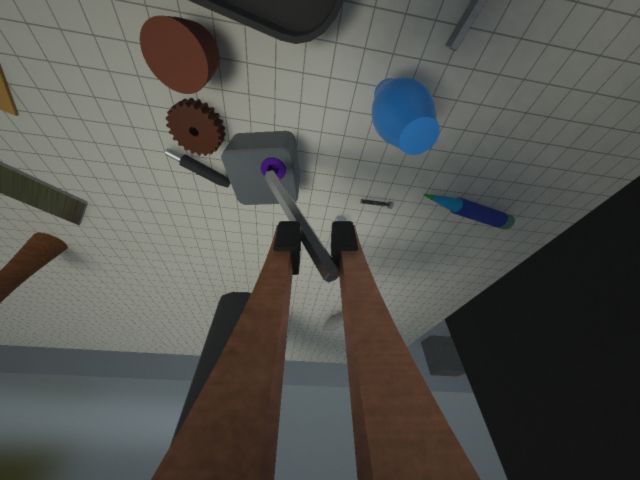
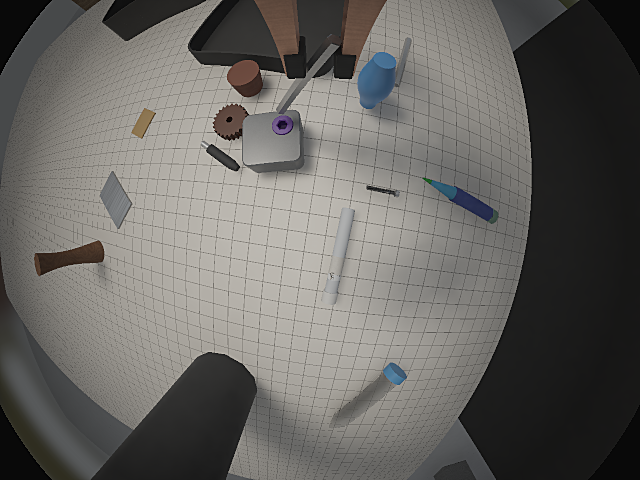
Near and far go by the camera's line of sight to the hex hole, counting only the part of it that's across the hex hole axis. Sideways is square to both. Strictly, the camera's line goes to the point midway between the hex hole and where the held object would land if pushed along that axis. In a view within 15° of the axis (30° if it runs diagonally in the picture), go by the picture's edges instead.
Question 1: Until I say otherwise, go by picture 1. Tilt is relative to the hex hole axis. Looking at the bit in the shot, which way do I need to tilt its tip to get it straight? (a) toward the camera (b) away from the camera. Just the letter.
a

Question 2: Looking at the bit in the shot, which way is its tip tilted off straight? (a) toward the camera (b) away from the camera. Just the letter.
b

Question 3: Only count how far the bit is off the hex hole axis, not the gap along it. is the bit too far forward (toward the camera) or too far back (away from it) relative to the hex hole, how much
too far forward, 5.0 mm

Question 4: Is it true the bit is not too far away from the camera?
Yes

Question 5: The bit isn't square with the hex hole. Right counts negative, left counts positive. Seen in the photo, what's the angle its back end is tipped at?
-24°

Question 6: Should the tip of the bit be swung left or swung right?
It should be swung right.
